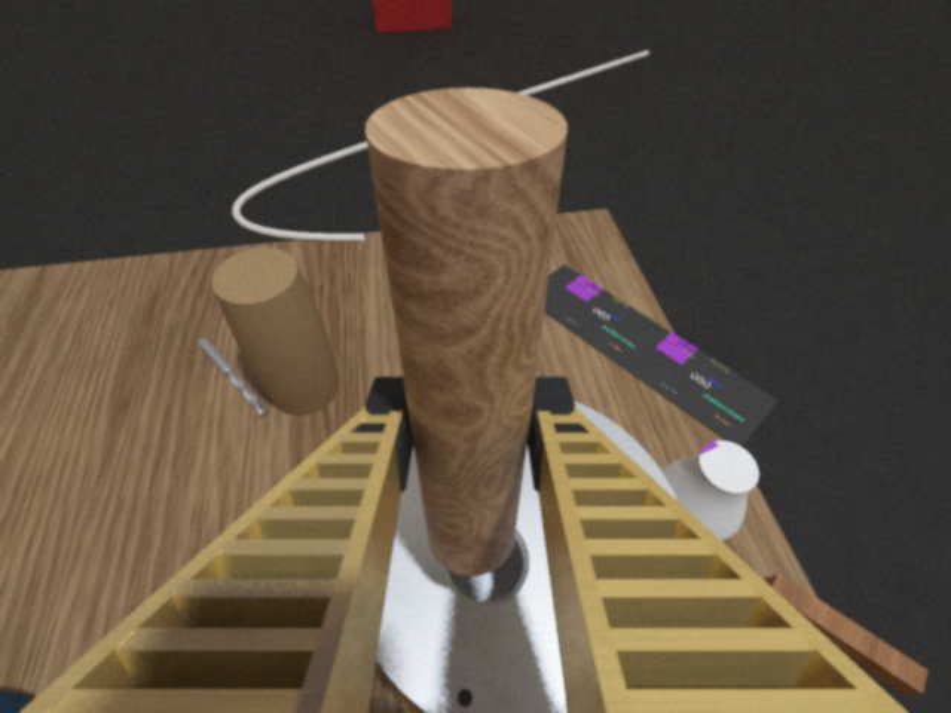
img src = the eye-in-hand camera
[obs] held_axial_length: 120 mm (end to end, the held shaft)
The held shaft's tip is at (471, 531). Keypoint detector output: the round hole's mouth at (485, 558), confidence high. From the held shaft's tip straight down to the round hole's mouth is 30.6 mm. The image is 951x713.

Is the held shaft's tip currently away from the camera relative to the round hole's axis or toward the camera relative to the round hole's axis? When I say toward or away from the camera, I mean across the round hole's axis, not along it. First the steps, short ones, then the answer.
Bottom at (471, 531), round hole at (485, 558)
Gap along the axis ≈ 30.6 mm
Pushed straight in, it lands at (471, 562)
Its miss has a component of 4.1 px toward the camera
Scale that way ≈ 2.97 px/mm
Offset = 4.1 / 2.97 = 1.4 mm
So: toward
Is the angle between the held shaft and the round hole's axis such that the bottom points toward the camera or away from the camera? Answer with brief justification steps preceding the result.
If it were straight, the held shaft would be seen about 19° from end-on
It's seen about 25° from end-on
Its back end leans 25 - 19 = 6° away from the camera, so its bottom points toward the camera
So: toward
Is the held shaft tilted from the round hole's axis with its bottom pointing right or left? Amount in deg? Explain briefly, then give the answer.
Bottom at (471, 531)
50 mm back along its center line: (470, 434)
If it were straight, that would be at (472, 455)
The difference has a component of 3.2 px left
At about 4.43 px/mm, that's 3.2 / 4.43 = 0.7 mm
Its back end leans asin(0.7 / 50) = 1° that way, so its bottom points right
So: right, 1°
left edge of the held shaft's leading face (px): (428, 529)
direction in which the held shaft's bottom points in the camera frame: [0.00, 0.70, 0.72]
